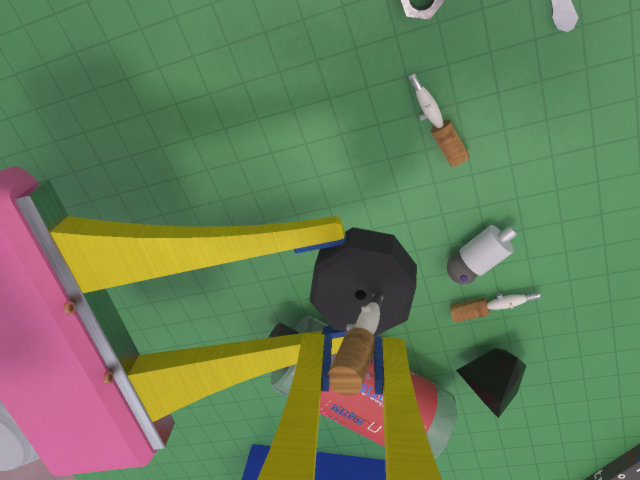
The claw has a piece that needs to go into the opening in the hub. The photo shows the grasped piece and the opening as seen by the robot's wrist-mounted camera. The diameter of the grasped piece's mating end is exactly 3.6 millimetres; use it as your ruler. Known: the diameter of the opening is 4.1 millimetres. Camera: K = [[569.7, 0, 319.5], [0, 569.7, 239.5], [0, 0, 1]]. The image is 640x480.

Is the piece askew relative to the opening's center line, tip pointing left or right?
Right

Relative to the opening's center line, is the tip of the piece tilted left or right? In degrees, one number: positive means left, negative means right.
-7.8

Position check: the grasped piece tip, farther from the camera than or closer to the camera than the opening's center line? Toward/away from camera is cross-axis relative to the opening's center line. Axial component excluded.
Closer

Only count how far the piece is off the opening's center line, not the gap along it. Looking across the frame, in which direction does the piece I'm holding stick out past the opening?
To the right.

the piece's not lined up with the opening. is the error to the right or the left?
to the right

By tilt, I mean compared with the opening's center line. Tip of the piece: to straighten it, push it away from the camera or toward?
Toward

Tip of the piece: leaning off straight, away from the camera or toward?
Away

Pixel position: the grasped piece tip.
(378,295)

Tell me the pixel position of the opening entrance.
(360,295)

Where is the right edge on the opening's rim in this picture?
(366,295)

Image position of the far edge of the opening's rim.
(359,299)

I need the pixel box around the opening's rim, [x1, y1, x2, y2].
[354, 290, 366, 299]

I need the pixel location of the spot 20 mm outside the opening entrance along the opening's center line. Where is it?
(354,331)

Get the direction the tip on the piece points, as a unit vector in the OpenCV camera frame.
[0.29, -0.42, 0.86]

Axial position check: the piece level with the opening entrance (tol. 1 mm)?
Yes

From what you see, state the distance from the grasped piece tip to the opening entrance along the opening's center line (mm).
0.4 mm

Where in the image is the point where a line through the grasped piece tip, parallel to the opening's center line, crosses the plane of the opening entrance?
(378,295)
